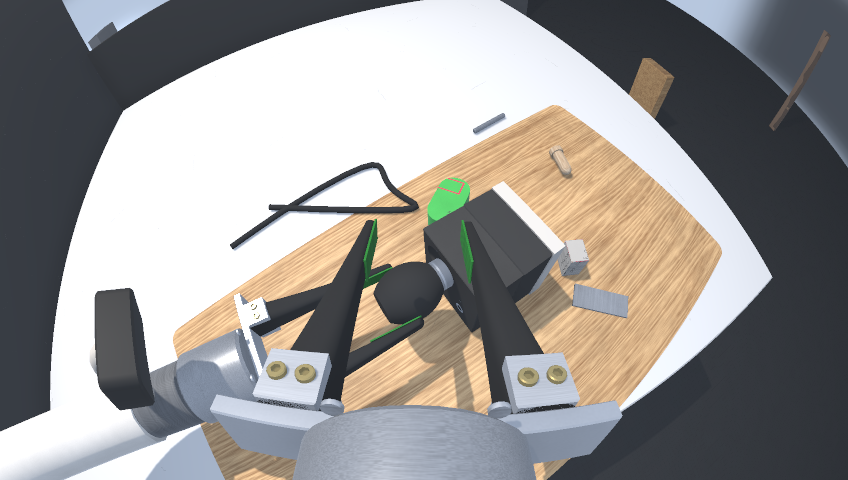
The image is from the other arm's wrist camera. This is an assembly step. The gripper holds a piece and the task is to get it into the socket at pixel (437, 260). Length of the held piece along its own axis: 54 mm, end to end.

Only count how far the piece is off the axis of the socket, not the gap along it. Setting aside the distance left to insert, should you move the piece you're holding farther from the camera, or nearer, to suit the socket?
Farther

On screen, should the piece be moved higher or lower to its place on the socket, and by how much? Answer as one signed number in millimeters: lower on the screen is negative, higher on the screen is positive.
+10.4 mm

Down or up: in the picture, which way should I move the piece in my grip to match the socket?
up

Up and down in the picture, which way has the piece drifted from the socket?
Down
